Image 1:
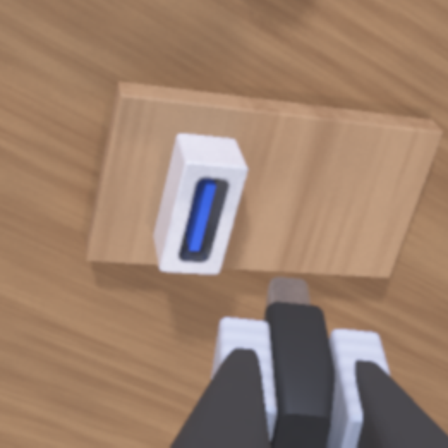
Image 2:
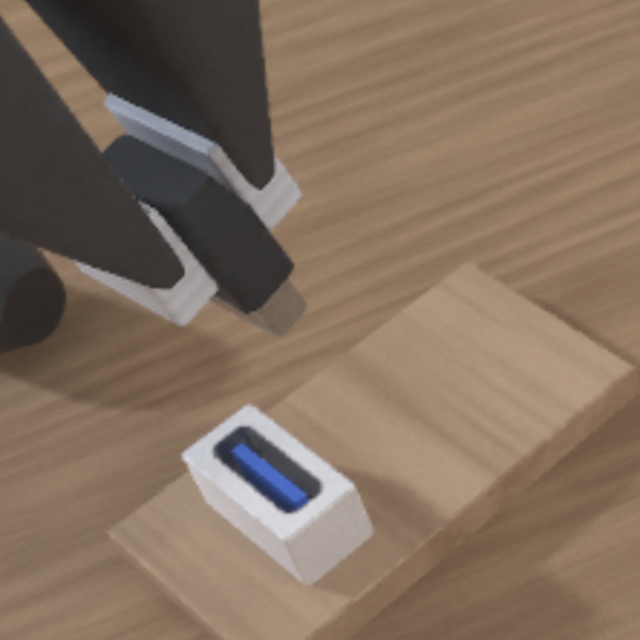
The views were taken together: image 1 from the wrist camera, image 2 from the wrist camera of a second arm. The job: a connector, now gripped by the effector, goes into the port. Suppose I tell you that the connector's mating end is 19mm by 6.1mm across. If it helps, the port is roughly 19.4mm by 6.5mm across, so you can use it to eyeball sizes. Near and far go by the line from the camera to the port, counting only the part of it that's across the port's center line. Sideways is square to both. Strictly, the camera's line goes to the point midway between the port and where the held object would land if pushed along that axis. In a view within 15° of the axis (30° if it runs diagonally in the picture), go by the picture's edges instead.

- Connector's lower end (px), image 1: (280, 325)
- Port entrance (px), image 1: (203, 221)
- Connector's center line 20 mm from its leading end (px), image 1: (292, 429)
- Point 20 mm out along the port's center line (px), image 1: (224, 292)
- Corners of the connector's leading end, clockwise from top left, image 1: (270, 275), (309, 279), (290, 373), (253, 370)
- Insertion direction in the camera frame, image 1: [-0.20, -0.37, 0.91]
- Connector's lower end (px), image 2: (248, 296)
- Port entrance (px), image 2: (266, 468)
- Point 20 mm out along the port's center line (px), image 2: (220, 372)
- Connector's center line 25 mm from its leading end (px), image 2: (149, 175)
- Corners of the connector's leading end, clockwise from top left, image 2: (217, 255), (312, 304), (281, 340), (186, 289)
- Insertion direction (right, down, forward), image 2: [0.10, 0.67, 0.74]
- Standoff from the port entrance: 27.7 mm
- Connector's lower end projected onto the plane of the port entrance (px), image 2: (309, 433)
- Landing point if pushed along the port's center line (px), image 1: (242, 222)

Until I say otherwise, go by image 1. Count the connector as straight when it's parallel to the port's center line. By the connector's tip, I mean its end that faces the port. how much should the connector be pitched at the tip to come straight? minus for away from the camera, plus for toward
+6°

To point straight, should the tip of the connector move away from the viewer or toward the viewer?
toward

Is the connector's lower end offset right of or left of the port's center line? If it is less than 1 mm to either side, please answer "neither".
Right

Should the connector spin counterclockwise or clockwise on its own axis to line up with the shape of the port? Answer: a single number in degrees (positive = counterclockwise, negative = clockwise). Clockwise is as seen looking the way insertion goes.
-6

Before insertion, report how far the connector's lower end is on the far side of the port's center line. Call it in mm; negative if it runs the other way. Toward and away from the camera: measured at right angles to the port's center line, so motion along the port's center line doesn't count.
3.4

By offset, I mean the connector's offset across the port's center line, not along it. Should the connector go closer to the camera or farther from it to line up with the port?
Closer

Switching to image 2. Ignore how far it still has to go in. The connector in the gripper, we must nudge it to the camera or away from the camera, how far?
To the camera, 3.0 mm.

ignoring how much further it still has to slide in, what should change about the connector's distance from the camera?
make it closer
